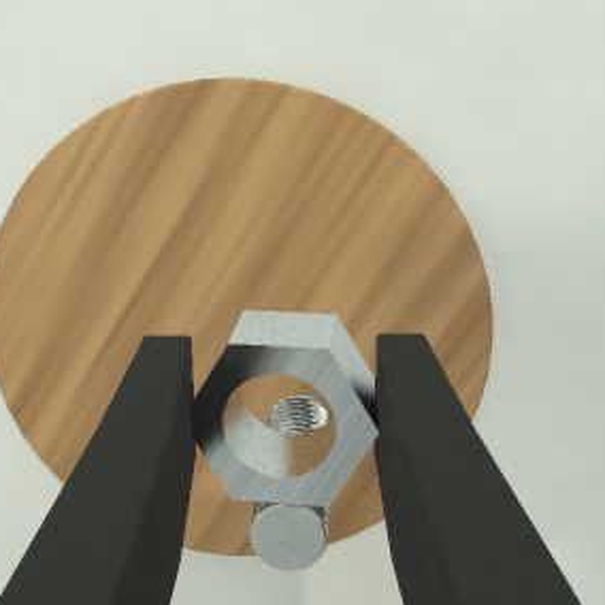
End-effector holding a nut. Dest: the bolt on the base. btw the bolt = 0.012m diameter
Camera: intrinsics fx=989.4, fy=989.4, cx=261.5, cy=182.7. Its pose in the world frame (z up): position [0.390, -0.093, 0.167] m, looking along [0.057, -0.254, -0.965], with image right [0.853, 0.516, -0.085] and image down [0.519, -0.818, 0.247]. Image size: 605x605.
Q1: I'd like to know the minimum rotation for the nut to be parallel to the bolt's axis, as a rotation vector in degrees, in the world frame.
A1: [-2, 3, 0]
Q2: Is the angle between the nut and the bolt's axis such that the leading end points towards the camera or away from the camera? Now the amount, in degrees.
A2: towards, 0.6°
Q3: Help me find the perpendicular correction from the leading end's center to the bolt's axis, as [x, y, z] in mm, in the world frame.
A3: [16.7, -29.9, 0.0]
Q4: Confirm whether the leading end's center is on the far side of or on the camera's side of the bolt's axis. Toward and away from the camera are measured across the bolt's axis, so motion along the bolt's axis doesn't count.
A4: camera's side
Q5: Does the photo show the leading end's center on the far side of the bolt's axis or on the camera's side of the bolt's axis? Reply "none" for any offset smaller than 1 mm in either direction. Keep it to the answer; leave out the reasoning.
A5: camera's side
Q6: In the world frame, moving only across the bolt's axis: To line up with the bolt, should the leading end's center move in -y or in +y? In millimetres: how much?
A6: -y, 29.9 mm
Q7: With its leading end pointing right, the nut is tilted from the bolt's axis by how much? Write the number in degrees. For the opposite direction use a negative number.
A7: +4.1
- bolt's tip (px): (288, 539)
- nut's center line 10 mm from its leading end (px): (279, 425)
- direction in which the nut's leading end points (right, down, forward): [0.16, -0.25, 0.96]
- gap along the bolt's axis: 19.4 mm
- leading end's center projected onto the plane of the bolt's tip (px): (298, 324)
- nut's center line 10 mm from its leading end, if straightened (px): (285, 425)
